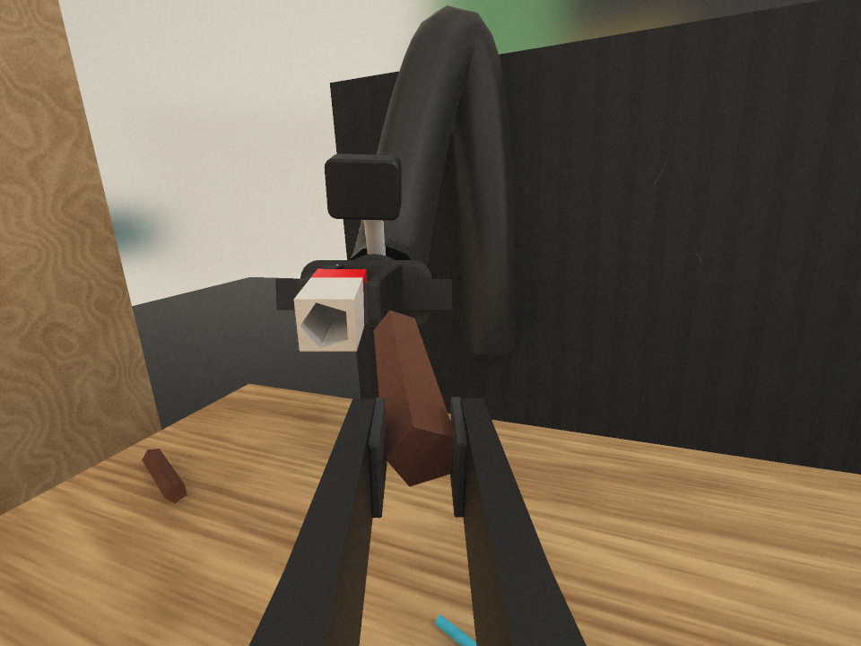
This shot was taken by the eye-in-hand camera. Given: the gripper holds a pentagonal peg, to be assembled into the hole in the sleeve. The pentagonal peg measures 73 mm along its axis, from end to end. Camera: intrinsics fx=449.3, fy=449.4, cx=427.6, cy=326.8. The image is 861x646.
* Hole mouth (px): (326, 325)
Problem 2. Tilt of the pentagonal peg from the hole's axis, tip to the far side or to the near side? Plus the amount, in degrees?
Far side, 4.2°
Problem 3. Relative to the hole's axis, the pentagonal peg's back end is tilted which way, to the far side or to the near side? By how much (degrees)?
Near side, 4.2°
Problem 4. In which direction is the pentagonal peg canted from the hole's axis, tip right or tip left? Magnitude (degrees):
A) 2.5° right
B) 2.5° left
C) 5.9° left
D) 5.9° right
C
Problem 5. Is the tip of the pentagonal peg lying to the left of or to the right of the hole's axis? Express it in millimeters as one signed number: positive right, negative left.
24
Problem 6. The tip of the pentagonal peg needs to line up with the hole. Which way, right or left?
Left
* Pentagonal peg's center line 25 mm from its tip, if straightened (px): (392, 362)
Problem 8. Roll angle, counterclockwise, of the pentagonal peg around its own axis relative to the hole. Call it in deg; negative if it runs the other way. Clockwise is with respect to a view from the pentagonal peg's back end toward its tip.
-3.1
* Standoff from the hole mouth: 3 mm
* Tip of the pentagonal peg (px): (396, 330)
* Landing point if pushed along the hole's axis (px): (396, 327)
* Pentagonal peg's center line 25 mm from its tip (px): (402, 359)
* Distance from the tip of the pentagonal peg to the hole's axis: 25 mm
